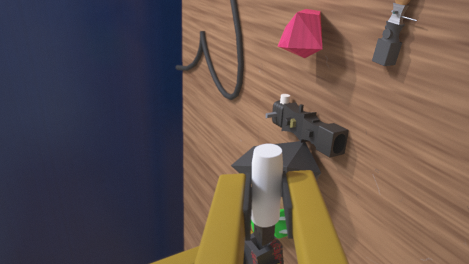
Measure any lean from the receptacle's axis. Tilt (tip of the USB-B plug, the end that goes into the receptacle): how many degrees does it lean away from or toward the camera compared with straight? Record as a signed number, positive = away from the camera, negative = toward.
2°

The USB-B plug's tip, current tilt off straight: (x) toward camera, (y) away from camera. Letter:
y

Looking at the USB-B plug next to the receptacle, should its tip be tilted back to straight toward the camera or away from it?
Its tip should be tilted back toward the camera.

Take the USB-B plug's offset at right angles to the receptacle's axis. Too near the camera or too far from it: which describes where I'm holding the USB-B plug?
Too near the camera.

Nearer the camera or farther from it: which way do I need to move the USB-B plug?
Farther from it.

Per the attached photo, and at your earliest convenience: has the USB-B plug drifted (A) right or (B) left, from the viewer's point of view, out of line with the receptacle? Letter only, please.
A

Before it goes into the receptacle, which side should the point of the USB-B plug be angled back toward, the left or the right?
It should be angled back toward the right.

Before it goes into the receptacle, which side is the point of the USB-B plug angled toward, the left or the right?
It's angled toward the left.

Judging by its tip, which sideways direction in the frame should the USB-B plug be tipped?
Right
